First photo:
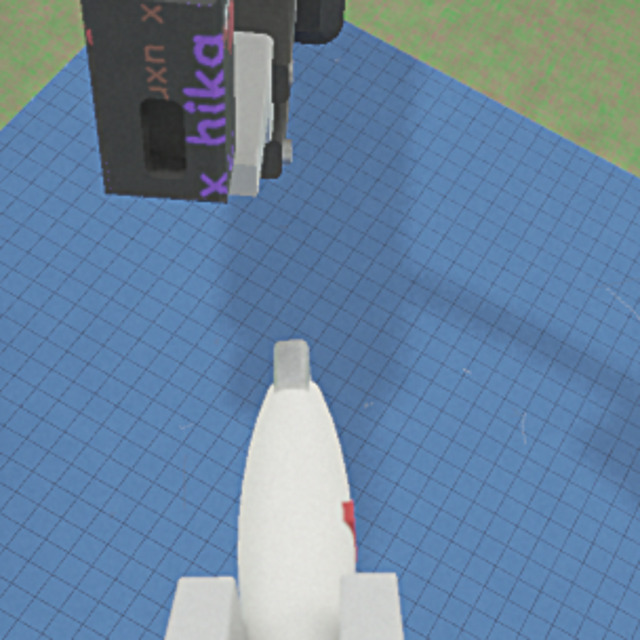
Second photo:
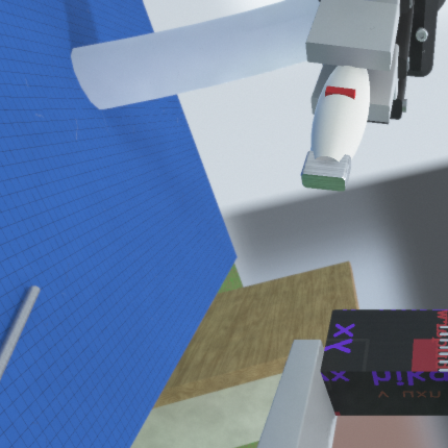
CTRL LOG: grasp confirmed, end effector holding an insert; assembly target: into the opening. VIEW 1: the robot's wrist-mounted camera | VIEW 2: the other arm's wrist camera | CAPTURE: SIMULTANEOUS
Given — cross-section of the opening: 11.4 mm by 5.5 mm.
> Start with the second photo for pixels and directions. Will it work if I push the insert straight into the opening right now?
No. Tilt the insert's tail end 3° further from the camera, pivoting on its tip. Turn it 7° clockwise, as seen from its tail end. Move the insert 18.5 mm to the right and 14.1 mm further from the camera. Then push it straight in.

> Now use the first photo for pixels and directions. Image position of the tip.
x=294, y=370

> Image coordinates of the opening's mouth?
x=164, y=140

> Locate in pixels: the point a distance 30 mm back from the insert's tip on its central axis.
x=296, y=555

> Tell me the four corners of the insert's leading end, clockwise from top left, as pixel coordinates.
x=274, y=341, x=306, y=339, x=312, y=397, x=282, y=399

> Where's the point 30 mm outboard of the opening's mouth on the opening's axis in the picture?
x=129, y=282

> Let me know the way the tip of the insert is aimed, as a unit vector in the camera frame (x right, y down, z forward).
[-0.08, -0.75, 0.66]

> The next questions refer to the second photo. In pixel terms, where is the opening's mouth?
x=383, y=329

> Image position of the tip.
x=323, y=182

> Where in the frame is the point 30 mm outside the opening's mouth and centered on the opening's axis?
x=394, y=236

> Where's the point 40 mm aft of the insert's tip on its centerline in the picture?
x=349, y=86

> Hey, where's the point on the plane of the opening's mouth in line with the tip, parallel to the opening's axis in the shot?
x=300, y=269

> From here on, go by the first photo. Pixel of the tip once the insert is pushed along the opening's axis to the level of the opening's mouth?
x=303, y=240

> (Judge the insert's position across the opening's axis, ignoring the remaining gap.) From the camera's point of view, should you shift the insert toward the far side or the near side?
The near side

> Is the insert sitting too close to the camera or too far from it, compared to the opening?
Too far

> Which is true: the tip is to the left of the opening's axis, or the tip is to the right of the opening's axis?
Right

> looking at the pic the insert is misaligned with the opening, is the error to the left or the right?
to the right
